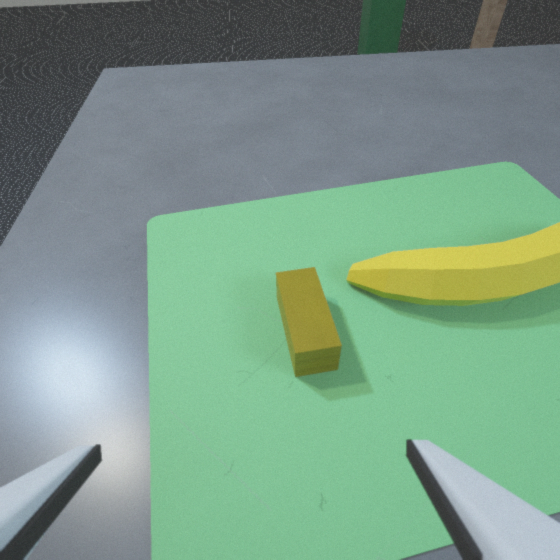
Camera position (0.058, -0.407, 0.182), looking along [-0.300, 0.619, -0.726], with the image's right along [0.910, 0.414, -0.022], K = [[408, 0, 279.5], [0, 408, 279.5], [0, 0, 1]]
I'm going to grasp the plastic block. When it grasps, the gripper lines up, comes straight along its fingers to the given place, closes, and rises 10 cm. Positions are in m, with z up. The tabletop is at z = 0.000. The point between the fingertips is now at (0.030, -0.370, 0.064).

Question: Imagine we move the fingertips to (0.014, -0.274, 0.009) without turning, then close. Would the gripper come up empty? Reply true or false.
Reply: false

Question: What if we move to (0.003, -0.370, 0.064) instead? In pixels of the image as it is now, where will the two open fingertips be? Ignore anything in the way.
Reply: (33, 415) and (315, 410)

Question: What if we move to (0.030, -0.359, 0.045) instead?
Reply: (143, 442) and (401, 438)

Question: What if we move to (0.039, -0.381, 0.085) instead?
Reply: (67, 477) and (450, 471)

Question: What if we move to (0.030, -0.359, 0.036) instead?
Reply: (150, 453) and (396, 449)
